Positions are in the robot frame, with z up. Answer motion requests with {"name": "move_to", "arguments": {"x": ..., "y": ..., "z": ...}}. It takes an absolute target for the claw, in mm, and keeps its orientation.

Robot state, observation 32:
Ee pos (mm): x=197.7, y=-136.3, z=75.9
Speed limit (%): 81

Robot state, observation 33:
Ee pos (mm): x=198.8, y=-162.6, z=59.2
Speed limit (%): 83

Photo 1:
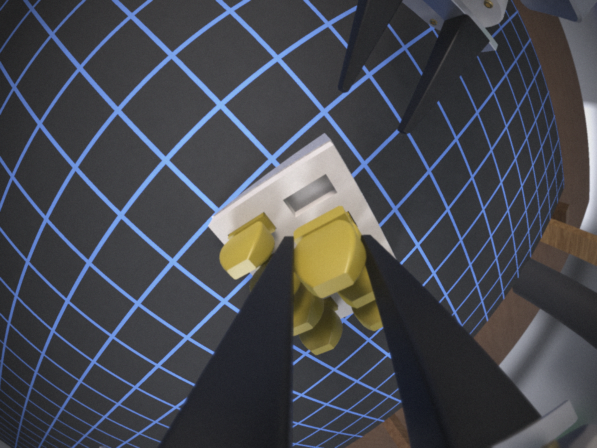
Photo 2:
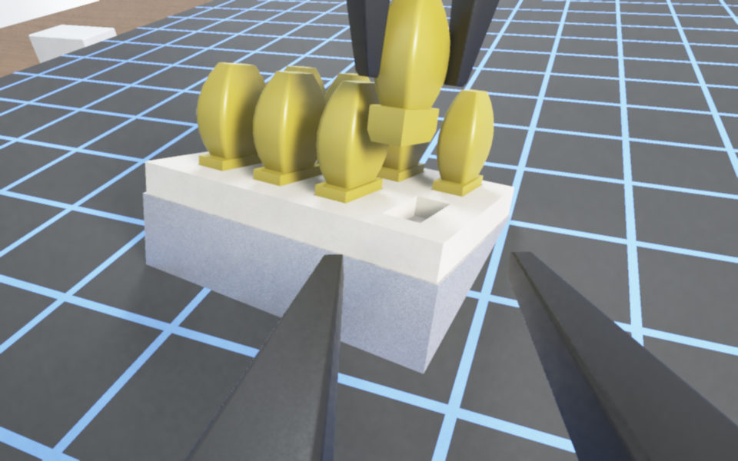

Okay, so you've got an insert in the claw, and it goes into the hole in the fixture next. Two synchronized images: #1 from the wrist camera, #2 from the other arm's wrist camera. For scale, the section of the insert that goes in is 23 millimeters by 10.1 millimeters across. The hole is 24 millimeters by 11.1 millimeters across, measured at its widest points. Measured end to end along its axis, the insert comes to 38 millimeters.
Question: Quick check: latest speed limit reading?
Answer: 83%

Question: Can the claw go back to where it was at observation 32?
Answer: {"name": "move_to", "arguments": {"x": 197.7, "y": -136.3, "z": 75.9}}
